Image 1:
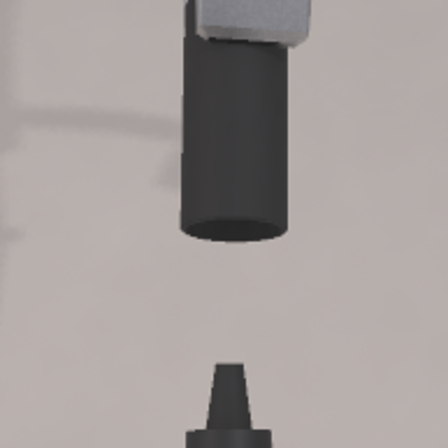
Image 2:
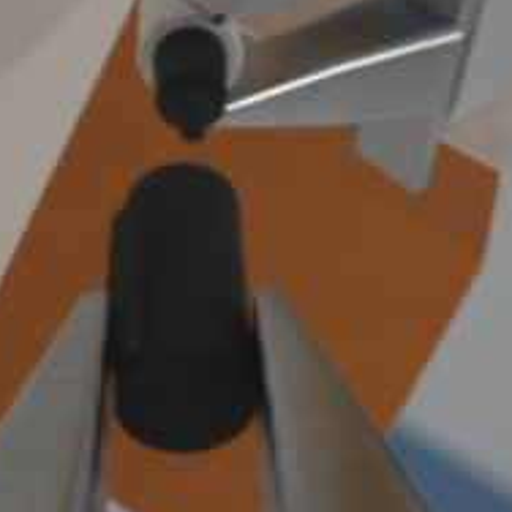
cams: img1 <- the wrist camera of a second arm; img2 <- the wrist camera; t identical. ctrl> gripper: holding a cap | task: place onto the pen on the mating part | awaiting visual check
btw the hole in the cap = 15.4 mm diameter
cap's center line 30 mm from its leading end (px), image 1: [235, 54]
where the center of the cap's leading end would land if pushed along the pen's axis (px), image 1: [233, 365]
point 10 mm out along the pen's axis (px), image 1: [229, 299]
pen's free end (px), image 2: [192, 132]

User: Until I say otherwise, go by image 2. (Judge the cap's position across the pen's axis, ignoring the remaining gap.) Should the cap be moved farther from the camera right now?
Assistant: Yes
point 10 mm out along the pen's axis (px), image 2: [193, 167]
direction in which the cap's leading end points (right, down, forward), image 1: [0.00, 0.98, -0.18]
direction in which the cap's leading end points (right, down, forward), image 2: [-0.05, -0.46, 0.89]
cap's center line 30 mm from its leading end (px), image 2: [185, 356]
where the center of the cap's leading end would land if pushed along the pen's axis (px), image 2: [181, 128]
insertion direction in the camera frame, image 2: [-0.05, -0.46, 0.89]
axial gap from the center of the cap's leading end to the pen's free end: 21 mm
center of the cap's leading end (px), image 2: [182, 208]
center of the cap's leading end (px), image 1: [234, 230]
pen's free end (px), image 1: [229, 363]
